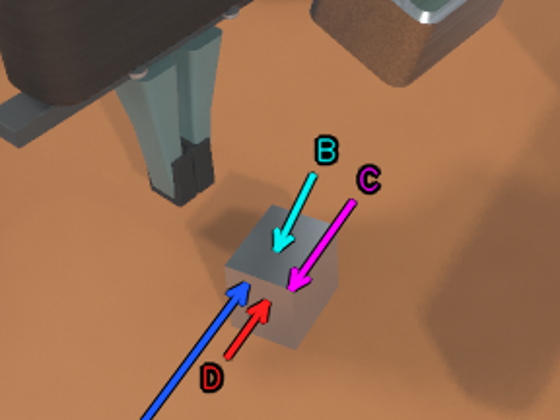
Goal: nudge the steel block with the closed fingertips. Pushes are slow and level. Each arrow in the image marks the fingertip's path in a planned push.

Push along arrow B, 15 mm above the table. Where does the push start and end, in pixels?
From (312, 175) to (277, 248)

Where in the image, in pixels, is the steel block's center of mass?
(283, 276)

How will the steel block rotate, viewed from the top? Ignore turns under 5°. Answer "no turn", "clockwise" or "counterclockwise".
counterclockwise
